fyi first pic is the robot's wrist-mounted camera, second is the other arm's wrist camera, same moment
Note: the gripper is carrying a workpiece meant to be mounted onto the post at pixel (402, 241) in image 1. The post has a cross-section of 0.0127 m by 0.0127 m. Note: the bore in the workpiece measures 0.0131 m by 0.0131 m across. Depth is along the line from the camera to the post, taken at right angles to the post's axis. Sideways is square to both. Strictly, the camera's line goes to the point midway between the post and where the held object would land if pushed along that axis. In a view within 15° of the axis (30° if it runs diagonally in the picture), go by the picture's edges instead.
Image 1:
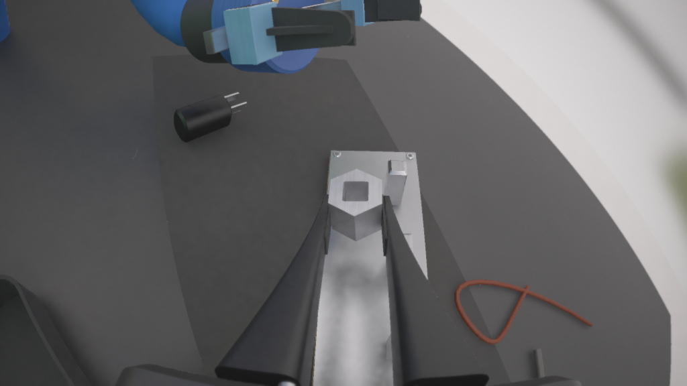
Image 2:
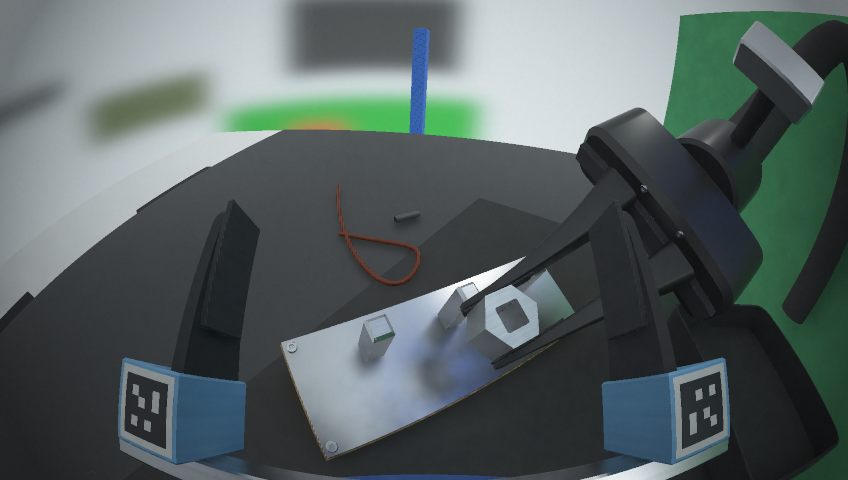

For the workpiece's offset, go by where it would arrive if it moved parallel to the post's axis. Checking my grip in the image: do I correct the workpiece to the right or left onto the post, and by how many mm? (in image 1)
Right, 27.8 mm
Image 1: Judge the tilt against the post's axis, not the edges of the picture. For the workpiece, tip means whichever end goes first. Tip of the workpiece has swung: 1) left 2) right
2
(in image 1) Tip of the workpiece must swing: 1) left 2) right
1
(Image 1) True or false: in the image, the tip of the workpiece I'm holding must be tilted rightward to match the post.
False
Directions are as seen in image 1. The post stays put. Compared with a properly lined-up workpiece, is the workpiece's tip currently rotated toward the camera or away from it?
The tip is rotated 3° toward the camera.
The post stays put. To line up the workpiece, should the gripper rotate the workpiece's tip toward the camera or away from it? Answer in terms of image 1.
Rotate the tip 3° away from the camera.
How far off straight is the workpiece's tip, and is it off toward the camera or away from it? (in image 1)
3°, toward the camera
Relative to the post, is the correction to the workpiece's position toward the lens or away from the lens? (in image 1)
Toward the lens
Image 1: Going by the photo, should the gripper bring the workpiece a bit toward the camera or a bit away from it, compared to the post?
A bit toward the camera, 4.7 mm.
